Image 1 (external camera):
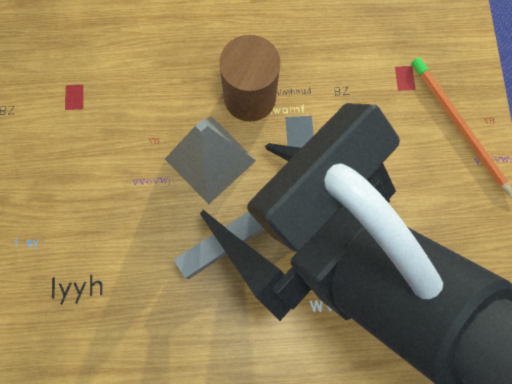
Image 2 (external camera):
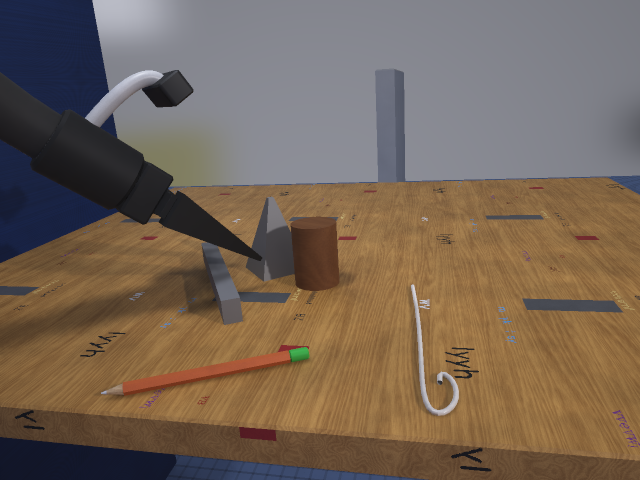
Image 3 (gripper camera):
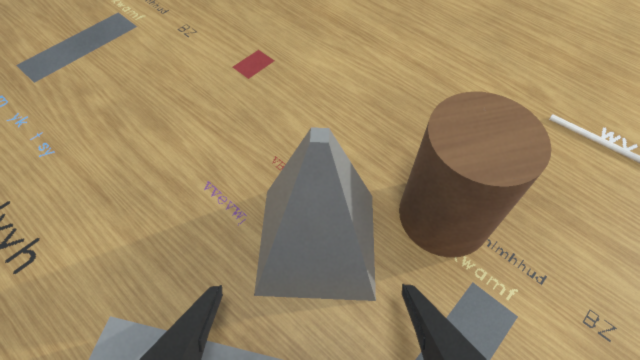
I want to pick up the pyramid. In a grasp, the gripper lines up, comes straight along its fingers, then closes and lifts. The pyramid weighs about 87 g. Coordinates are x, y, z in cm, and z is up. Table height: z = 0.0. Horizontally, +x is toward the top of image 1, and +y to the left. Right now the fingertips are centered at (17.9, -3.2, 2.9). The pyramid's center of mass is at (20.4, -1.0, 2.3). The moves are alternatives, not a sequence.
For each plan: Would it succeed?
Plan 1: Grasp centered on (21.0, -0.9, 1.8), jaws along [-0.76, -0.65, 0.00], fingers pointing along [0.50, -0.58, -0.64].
Yes
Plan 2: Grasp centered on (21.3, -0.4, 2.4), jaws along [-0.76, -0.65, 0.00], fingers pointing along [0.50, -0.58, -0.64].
Yes
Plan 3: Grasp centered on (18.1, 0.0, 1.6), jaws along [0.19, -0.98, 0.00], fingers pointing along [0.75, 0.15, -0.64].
No
